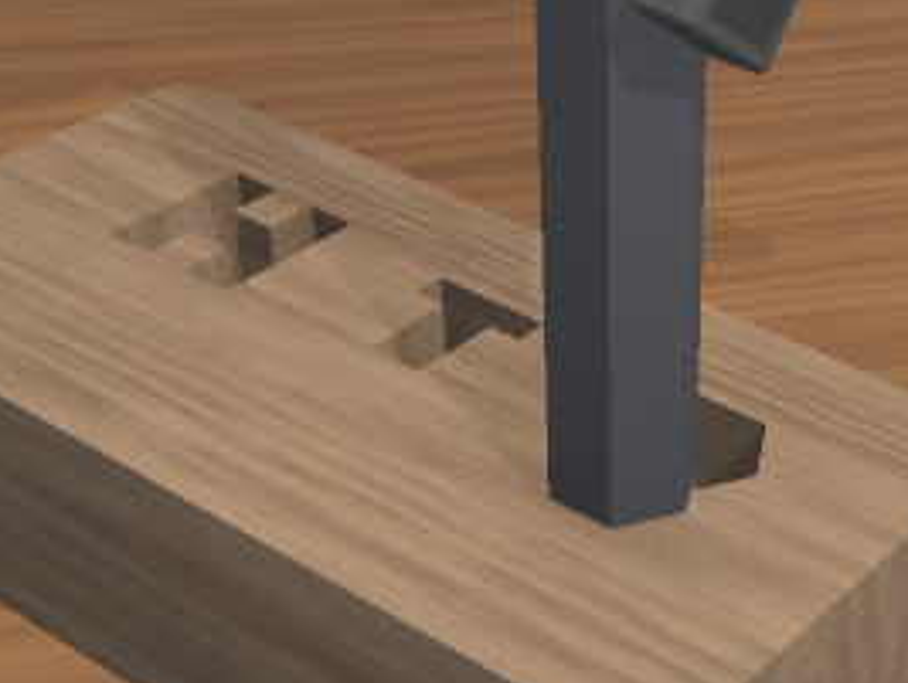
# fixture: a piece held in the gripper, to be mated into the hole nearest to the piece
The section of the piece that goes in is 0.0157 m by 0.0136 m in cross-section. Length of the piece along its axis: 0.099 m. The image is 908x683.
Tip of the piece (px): (623, 481)
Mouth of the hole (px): (686, 442)
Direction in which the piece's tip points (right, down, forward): [-0.06, 0.82, 0.57]
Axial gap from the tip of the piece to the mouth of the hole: 1.2 mm
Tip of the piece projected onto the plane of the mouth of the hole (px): (623, 491)
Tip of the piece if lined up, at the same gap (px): (686, 432)
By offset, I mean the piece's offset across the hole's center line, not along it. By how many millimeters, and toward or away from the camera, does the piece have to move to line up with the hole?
8.4 mm away from the camera.
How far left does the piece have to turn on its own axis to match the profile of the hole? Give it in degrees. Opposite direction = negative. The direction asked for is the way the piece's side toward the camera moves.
0
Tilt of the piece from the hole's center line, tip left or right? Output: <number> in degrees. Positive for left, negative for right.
0
